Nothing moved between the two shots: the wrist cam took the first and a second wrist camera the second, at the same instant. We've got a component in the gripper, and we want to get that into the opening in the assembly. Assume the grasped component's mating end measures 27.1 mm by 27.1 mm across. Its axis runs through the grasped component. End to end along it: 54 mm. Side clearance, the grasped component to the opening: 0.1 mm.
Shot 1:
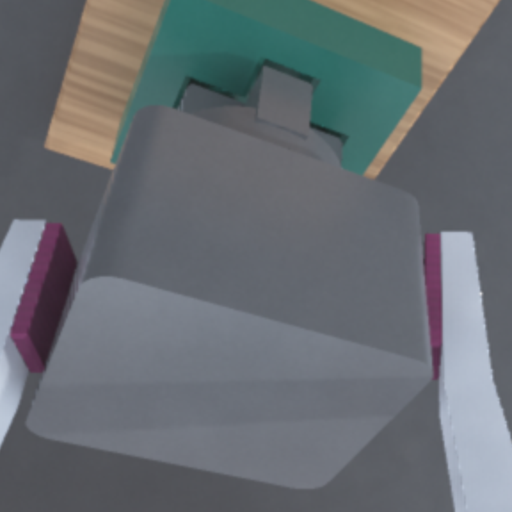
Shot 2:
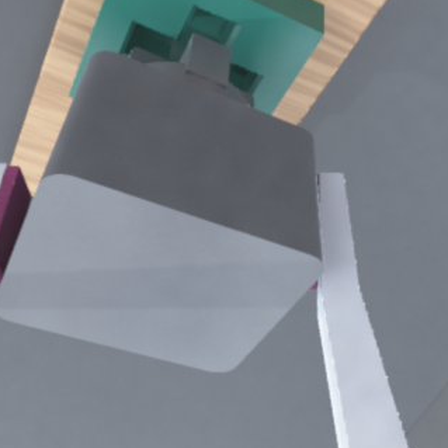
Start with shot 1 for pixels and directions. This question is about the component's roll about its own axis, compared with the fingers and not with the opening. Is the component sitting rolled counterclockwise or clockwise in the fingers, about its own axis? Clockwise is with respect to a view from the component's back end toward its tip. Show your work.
Across its tip, its midline runs from (185, 100) to (329, 152)
Square in the fingers, that would run from (183, 125) to (335, 129)
So it's rolled about 26° clockwise
Answer: Clockwise
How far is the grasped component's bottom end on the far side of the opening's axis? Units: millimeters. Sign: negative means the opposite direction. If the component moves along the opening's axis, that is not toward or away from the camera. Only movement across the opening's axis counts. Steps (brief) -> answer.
Shot 1: tip at (259, 127), opening at (260, 126)
Shot 2: tip at (189, 84), opening at (191, 66)
Let g be the gap along the axis, d the offset away from shot 1's camera, and s the offset to the right in shot 1
s ≈ -0.1 mm
In shot 1 it looks 0.1 mm out along the axis: 0.7 g + 0.71 d = 0.1
In shot 2 it looks 3.8 mm out along the axis: 0.63 g - 0.78 d + 0.02 s = 3.8
Solving: g = 2.8 mm, d = -2.6 mm
Answer: -2.6
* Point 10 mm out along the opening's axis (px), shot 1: (254, 168)
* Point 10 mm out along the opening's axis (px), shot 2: (186, 97)
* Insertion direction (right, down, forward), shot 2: [-0.01, -0.77, 0.64]
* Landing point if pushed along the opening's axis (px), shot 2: (190, 76)
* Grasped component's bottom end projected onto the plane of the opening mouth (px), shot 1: (261, 115)
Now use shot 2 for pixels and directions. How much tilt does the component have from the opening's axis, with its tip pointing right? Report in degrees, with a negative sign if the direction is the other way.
0
